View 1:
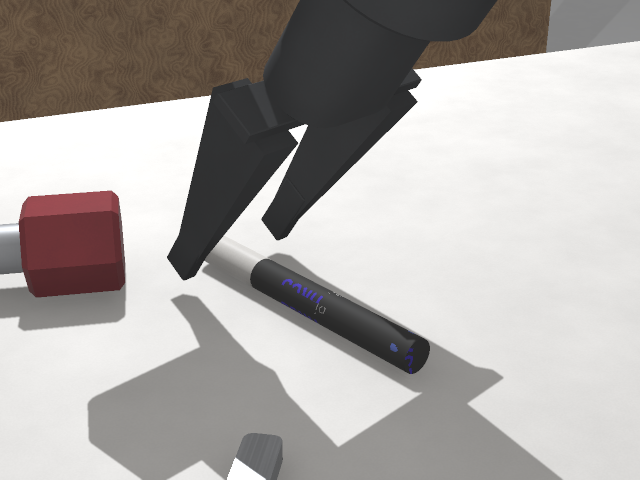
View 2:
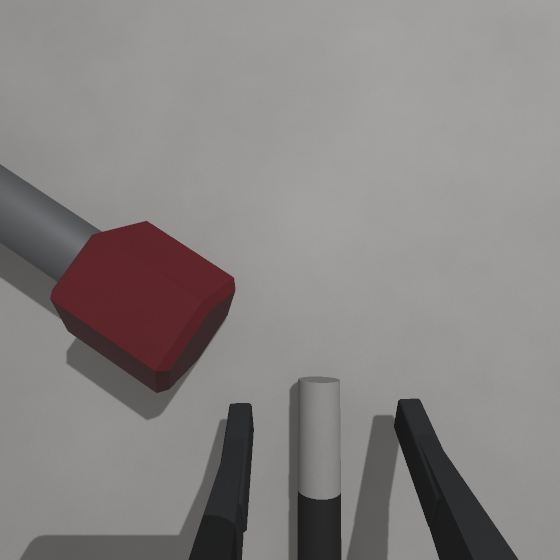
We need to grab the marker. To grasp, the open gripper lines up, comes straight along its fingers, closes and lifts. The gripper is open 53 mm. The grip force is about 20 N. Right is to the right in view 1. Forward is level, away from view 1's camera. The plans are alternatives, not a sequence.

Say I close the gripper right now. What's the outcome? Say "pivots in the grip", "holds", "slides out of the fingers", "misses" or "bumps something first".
holds

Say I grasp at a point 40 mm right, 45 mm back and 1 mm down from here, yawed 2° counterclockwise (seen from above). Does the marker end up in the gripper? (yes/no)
yes

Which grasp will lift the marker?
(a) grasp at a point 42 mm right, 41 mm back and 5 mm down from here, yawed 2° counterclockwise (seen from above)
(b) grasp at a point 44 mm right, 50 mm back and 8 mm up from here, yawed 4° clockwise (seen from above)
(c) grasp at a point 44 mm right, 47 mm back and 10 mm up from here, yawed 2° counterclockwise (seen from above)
(a)

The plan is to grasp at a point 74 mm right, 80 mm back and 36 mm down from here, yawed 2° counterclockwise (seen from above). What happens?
A finger hits the table on the way in.

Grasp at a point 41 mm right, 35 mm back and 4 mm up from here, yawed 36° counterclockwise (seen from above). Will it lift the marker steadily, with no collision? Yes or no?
No

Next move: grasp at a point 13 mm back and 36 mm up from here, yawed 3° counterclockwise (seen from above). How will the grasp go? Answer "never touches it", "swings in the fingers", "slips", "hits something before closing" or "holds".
never touches it

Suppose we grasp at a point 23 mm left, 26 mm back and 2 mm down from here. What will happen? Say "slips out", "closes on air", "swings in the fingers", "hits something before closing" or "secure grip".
hits something before closing

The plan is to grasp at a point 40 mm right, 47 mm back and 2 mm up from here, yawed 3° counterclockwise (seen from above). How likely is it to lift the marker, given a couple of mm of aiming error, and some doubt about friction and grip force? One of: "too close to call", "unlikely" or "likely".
too close to call
